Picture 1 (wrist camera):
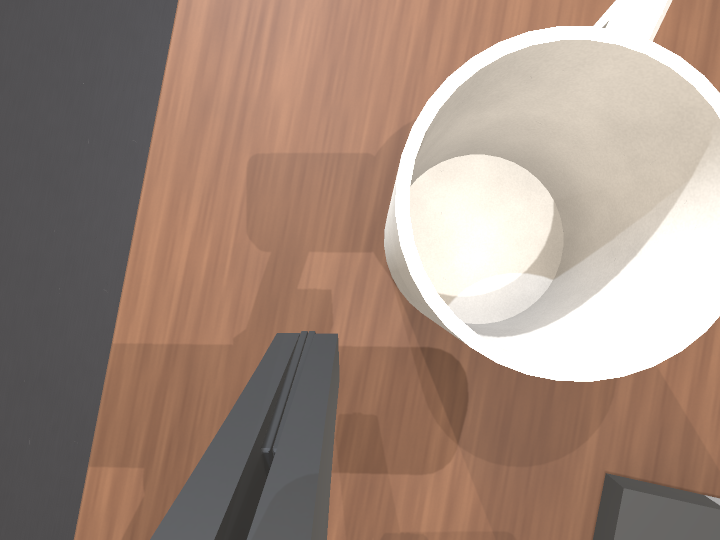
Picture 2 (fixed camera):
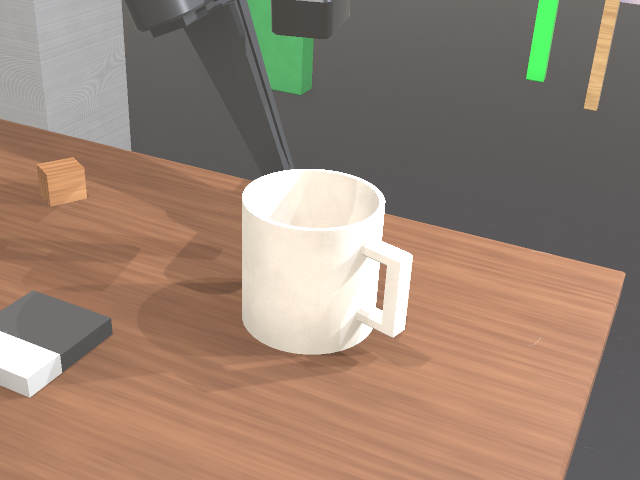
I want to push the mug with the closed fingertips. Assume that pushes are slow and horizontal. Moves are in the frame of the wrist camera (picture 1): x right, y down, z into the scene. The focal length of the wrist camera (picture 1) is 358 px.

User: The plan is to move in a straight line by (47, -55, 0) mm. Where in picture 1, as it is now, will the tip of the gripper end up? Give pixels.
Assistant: (461, 172)

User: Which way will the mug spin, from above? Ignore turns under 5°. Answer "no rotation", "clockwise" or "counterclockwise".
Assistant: clockwise
